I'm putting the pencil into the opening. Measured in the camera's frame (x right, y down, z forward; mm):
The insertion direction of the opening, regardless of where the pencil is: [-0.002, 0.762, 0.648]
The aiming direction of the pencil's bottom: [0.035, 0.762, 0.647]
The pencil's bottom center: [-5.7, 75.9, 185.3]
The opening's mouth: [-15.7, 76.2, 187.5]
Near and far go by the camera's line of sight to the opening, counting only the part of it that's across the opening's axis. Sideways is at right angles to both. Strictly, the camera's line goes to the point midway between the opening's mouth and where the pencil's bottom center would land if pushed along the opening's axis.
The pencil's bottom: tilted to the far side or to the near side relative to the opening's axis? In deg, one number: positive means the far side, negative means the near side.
0
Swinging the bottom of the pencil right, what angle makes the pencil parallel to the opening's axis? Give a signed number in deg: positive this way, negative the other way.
-2
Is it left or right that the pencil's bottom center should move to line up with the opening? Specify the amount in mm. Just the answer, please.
Left, 9.8 mm
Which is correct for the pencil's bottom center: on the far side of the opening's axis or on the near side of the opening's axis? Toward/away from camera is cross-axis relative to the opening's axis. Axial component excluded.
Near side
